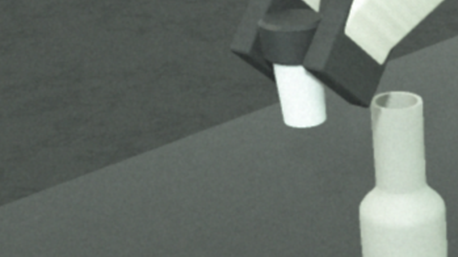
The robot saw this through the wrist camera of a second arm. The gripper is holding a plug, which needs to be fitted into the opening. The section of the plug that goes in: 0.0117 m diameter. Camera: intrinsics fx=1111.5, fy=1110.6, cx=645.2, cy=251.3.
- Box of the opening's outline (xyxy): [374, 93, 417, 108]
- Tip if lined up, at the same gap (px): (394, 68)
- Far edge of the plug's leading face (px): (305, 112)
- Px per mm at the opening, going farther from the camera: 1.3
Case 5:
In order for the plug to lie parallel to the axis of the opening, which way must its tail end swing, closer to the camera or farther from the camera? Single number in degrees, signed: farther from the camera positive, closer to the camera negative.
-1
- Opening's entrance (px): (396, 100)
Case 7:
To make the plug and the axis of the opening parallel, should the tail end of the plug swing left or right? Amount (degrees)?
Right, 1°
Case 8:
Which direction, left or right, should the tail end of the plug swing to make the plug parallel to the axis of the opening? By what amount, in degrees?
Right, 1°
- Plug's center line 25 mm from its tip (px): (293, 25)
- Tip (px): (305, 119)
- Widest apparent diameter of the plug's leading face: 41 px
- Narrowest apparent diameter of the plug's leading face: 14 px
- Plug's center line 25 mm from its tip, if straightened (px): (295, 25)
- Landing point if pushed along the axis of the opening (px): (308, 155)
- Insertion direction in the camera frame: [-0.06, 0.87, 0.49]
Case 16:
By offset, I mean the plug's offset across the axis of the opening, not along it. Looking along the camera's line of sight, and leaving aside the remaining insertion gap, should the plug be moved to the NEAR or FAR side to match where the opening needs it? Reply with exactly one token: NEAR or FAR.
FAR
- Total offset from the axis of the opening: 43.4 mm
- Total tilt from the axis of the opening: 2°
